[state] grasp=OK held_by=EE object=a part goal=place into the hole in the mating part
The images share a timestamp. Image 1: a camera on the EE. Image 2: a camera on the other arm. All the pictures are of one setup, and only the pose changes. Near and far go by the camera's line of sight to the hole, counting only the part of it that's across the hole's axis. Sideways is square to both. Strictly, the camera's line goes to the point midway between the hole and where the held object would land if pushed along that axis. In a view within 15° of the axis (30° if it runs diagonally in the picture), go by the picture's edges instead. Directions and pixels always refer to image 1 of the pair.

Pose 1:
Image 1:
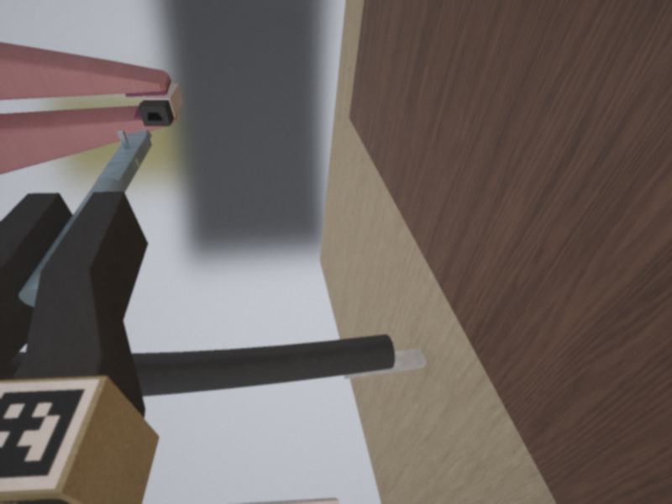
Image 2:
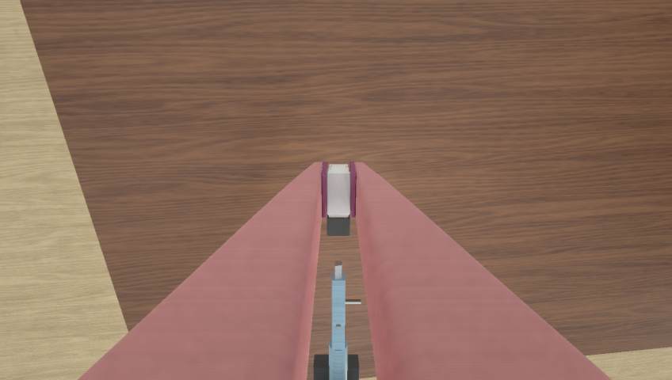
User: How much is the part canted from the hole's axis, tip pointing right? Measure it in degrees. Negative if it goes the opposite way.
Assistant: 0
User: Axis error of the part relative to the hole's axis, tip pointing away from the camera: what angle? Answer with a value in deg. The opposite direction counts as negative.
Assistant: 0
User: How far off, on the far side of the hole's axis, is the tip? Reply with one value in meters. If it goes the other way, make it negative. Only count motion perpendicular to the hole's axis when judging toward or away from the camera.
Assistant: 0.0000

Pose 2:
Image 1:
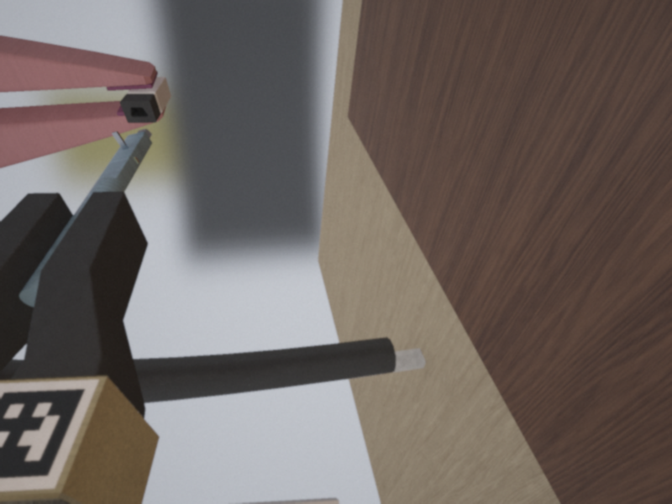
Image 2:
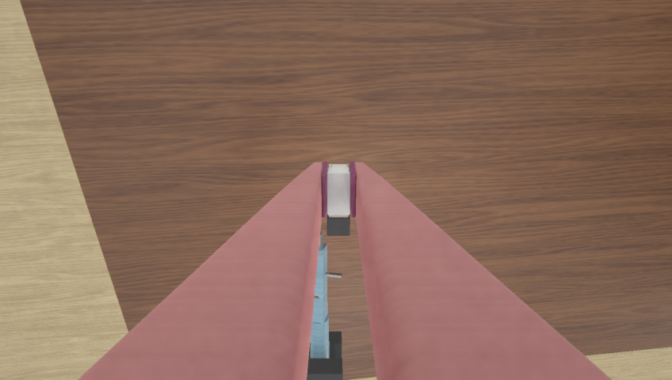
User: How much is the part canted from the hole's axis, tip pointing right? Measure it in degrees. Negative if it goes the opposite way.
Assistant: 0
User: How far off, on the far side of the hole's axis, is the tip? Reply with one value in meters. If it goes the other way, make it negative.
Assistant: 0.0054

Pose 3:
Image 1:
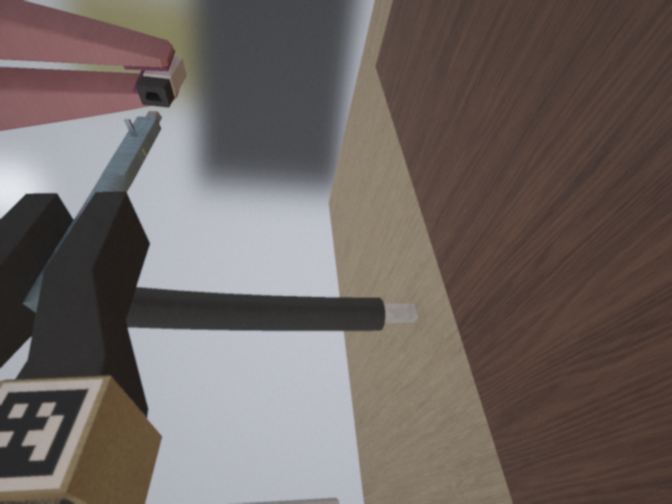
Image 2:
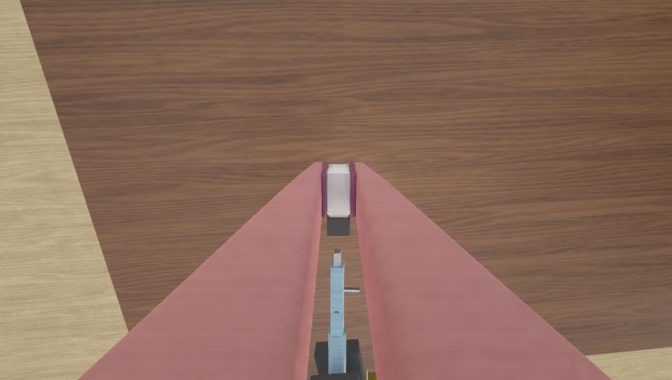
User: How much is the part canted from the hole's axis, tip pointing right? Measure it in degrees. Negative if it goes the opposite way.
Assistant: 0
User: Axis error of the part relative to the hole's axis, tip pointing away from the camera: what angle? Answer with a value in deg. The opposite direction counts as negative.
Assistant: 0
